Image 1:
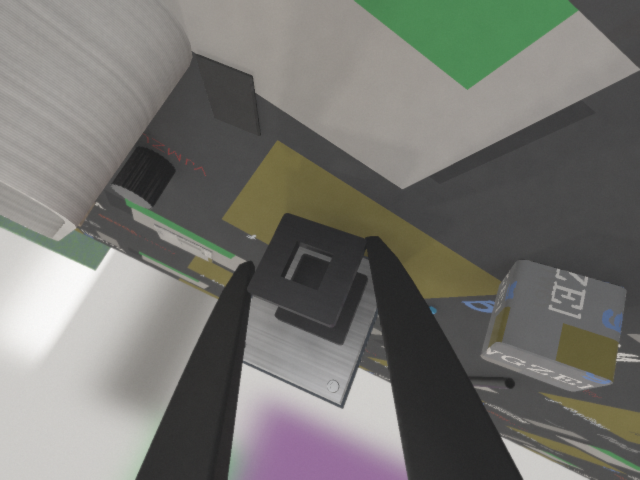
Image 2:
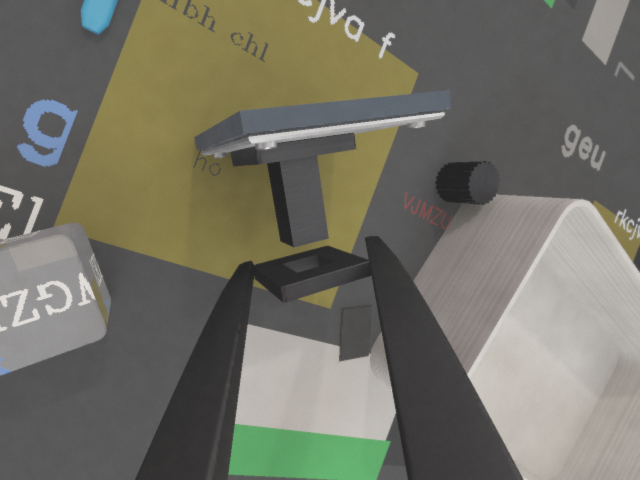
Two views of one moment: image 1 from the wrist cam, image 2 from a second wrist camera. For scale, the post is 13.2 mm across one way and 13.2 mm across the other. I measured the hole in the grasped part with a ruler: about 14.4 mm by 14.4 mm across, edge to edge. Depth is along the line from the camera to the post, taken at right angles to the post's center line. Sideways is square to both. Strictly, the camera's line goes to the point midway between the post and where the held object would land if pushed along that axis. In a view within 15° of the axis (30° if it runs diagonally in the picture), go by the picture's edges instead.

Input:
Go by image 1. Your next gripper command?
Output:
It's lined up and straight, so guide it straight on.
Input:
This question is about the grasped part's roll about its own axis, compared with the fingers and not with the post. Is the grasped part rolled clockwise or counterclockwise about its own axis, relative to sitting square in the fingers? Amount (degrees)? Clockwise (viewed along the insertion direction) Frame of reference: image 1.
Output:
30.7° clockwise
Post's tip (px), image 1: (312, 276)
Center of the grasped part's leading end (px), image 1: (309, 269)
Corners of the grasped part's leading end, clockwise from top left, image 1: (287, 217), (367, 244), (333, 329), (249, 295)
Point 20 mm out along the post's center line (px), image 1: (304, 257)
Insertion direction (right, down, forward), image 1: [0.12, 0.40, 0.91]
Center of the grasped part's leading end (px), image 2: (307, 262)
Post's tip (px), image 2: (304, 240)
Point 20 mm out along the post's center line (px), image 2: (312, 292)
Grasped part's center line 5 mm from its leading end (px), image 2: (310, 276)
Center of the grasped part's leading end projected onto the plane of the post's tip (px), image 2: (304, 240)
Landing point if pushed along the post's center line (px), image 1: (312, 277)
